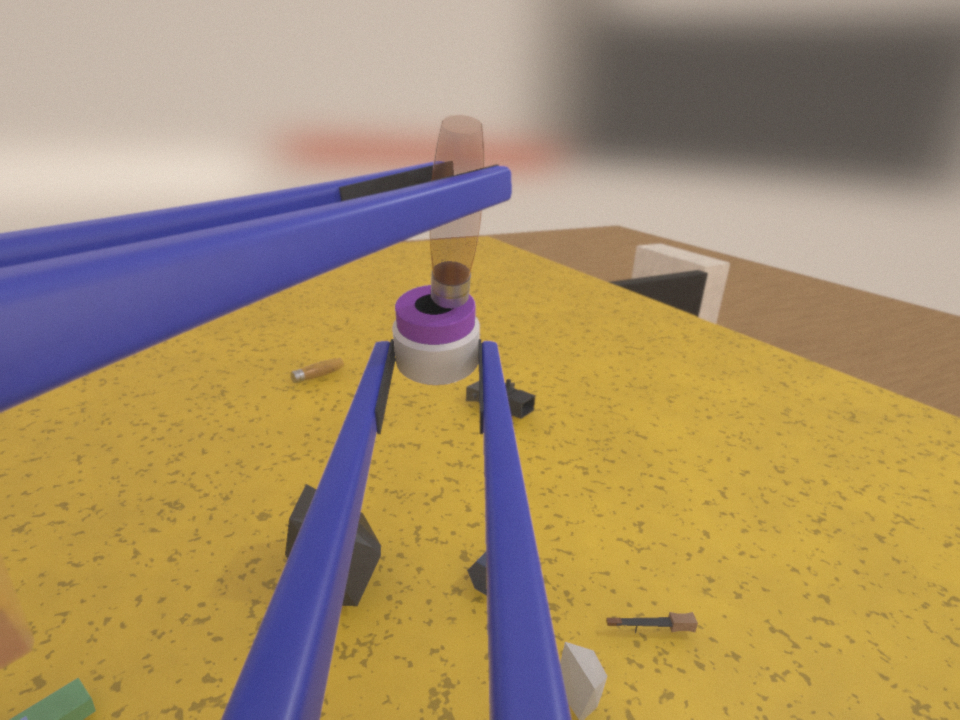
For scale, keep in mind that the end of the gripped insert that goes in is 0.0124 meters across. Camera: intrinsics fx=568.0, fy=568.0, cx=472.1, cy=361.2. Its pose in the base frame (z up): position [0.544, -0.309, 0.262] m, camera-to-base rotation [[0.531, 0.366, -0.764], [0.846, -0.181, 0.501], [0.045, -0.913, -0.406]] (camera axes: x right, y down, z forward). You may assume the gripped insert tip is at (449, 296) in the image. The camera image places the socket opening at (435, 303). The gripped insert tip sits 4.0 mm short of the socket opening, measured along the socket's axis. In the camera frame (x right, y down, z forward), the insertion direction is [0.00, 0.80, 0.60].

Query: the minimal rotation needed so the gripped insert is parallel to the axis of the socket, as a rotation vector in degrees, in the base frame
[-1, -11, -2]

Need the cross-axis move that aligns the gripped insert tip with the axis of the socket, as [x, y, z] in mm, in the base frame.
[-4.0, -3.3, 0.2]

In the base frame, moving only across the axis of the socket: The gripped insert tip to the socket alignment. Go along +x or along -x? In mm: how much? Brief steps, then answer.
Move right ≈ -4.8 mm, along [0.48, 0.88, 0.06]
Move farther from the camera ≈ 2.0 mm, along [-0.86, 0.46, 0.22]
x: -4.8 × 0.48 + 2.0 × -0.86 = -4.0 mm
So: -x, 4.0 mm

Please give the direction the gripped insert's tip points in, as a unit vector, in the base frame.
[-0.36, 0.17, -0.92]

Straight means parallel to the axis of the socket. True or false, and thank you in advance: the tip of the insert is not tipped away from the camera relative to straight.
False

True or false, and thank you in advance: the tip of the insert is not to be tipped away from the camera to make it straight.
True

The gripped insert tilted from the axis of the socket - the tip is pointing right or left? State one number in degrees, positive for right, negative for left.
-4

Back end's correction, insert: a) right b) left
b
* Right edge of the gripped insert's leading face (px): (467, 296)
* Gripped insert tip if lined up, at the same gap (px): (434, 293)
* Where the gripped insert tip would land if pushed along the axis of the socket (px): (449, 306)
